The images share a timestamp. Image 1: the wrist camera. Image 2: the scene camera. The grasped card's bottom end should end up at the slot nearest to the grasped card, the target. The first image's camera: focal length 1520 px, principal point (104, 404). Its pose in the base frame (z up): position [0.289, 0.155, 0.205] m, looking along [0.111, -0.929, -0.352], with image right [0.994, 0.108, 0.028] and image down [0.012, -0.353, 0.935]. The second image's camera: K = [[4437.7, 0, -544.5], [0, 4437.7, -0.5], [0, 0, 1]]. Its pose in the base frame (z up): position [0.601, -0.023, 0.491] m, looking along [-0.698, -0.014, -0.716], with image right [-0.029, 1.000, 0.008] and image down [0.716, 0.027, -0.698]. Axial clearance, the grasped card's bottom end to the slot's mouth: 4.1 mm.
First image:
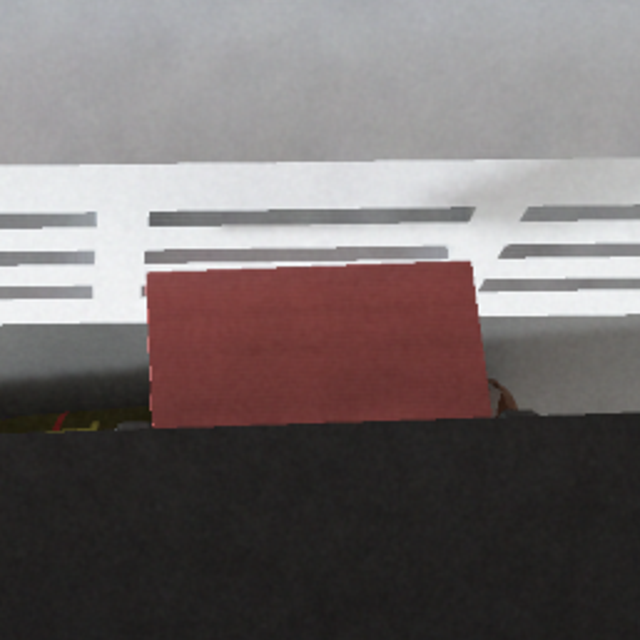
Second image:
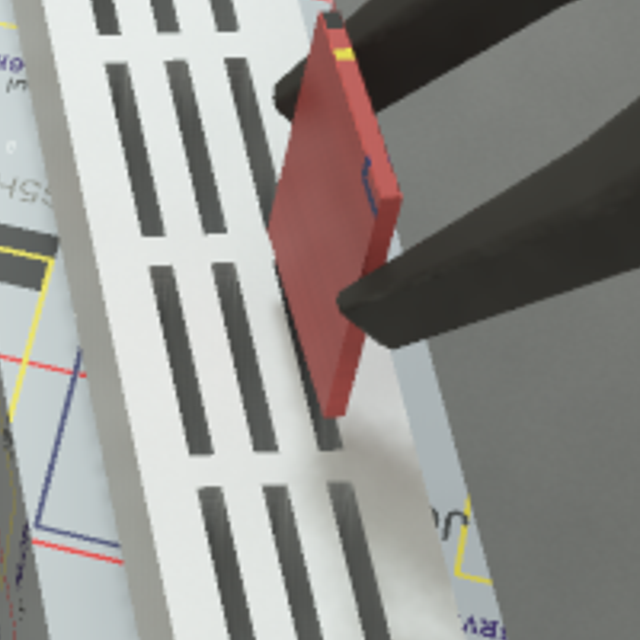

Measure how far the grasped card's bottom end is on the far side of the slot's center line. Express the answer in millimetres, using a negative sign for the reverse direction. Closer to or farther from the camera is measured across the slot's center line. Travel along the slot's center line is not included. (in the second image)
0.2
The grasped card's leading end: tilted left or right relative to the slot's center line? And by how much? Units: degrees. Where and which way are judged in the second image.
Left, 0.9 degrees
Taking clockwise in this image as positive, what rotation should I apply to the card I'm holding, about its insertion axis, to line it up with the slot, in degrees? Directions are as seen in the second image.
+2.6°
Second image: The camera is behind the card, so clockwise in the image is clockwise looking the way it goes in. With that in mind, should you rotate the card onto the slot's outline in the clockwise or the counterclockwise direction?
Rotate it in the clockwise direction.
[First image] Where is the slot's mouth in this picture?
(311, 217)
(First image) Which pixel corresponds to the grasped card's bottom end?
(307, 271)
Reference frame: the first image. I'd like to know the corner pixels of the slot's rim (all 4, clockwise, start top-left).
(149, 211), (476, 206), (468, 222), (147, 227)
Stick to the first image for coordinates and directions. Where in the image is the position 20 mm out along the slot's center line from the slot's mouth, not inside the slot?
(332, 471)
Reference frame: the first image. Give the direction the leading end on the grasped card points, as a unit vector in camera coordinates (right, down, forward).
[-0.03, -0.93, 0.37]
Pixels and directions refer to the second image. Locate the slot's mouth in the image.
(307, 353)
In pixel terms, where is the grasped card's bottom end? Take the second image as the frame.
(304, 323)
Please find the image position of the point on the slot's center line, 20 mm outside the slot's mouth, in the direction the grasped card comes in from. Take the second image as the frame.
(338, 219)
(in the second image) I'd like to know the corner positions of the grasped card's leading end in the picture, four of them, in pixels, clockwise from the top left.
(266, 232), (287, 231), (344, 417), (323, 419)
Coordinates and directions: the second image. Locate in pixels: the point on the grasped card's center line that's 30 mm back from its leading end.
(356, 116)
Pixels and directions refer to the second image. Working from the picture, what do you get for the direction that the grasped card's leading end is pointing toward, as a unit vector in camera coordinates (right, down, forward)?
[-0.02, 0.70, 0.72]
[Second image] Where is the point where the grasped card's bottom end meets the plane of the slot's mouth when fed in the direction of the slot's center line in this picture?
(298, 350)
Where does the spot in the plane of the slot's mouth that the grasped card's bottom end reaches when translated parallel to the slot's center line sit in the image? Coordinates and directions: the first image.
(303, 222)
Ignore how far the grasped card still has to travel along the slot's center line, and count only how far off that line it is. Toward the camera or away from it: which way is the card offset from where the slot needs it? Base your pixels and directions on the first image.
Away
